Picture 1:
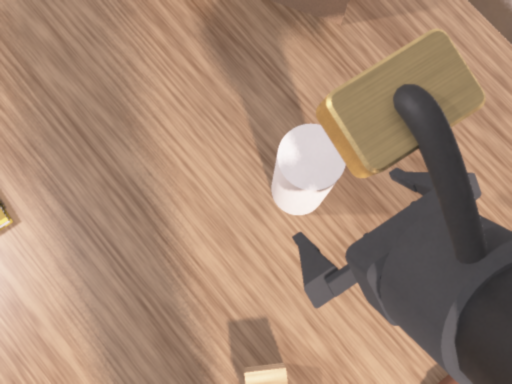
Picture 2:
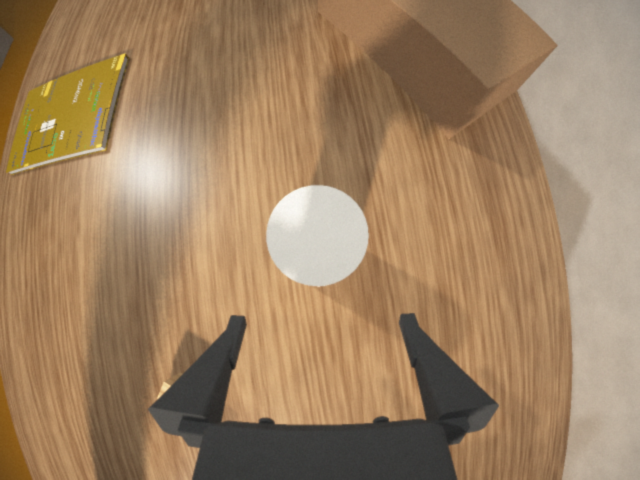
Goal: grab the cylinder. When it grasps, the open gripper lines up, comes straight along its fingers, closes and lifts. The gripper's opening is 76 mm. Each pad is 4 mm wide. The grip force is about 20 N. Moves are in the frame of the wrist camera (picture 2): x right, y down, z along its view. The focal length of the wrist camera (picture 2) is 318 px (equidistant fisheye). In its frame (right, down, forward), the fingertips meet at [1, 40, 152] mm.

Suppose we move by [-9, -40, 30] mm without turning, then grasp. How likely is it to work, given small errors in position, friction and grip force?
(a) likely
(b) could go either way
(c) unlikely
a

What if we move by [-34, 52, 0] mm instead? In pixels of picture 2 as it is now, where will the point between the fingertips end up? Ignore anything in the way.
[259, 410]

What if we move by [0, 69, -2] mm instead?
[322, 439]
